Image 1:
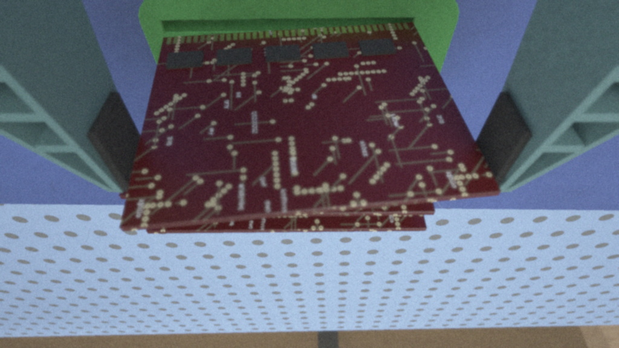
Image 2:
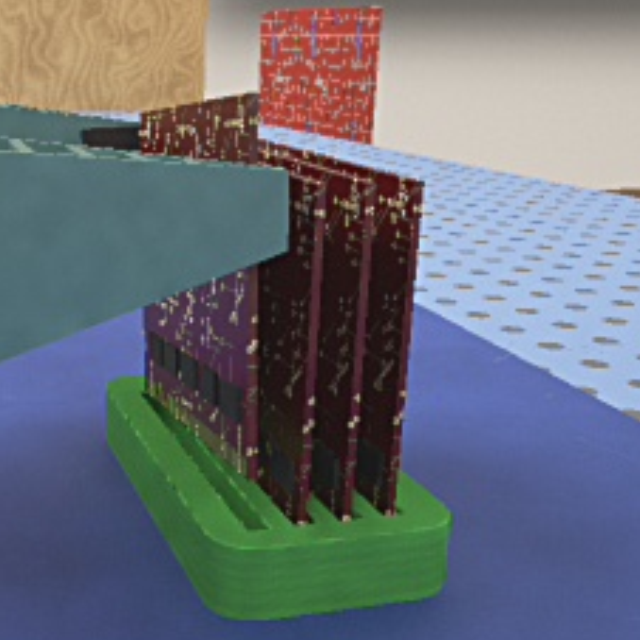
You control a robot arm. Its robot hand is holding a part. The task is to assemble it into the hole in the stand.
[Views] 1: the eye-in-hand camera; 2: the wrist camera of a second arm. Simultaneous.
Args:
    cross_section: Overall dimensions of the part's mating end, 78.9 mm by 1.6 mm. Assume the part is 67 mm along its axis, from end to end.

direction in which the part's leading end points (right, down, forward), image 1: [-0.11, -0.79, 0.60]
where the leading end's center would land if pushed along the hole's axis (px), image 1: (291, 24)
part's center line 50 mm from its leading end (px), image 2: (189, 190)
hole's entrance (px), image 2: (194, 448)
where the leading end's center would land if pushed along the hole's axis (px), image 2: (190, 446)
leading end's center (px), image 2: (191, 428)
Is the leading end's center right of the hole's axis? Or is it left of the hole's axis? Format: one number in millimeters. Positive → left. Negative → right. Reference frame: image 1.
-1.2
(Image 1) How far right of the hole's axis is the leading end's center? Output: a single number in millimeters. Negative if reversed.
+1.2
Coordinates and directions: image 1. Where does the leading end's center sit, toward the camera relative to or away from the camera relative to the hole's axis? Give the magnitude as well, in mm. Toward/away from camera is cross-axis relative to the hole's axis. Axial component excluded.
toward, 0.6 mm
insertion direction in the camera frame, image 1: [-0.01, -0.79, 0.61]
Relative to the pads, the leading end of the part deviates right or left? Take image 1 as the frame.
left
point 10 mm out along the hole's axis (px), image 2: (195, 404)
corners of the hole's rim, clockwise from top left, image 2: (140, 391), (155, 390), (269, 527), (248, 530)
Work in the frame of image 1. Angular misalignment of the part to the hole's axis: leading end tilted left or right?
left
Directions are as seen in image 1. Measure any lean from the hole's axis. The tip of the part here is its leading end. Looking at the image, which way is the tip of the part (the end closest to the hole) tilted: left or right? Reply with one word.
left
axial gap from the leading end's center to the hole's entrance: 4.3 mm
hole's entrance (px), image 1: (287, 25)
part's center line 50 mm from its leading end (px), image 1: (308, 150)
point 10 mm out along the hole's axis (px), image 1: (286, 43)
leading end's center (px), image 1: (291, 31)
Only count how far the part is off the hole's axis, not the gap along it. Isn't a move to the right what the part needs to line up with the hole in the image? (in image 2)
Yes
